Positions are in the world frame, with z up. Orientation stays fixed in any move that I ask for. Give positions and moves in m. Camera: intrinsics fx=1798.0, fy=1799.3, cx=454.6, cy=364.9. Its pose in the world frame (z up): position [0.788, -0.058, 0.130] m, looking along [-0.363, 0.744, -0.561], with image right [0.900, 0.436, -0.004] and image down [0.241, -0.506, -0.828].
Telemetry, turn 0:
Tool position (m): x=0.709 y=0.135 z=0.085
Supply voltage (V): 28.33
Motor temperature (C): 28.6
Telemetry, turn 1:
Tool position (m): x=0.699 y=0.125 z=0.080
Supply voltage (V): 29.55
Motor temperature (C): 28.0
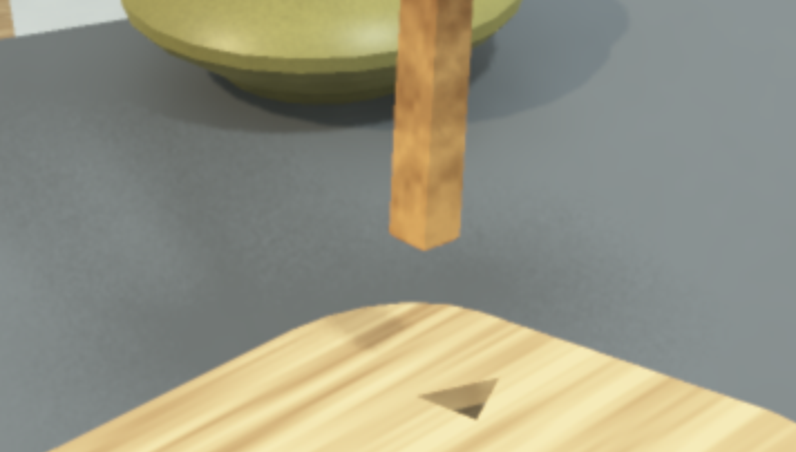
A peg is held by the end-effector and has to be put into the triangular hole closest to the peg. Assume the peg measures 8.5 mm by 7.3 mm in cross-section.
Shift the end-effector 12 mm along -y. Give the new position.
x=0.699 y=0.113 z=0.080
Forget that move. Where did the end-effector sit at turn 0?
x=0.709 y=0.135 z=0.085
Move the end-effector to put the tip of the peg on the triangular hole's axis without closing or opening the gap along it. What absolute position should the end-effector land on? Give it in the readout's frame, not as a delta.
x=0.706 y=0.117 z=0.082
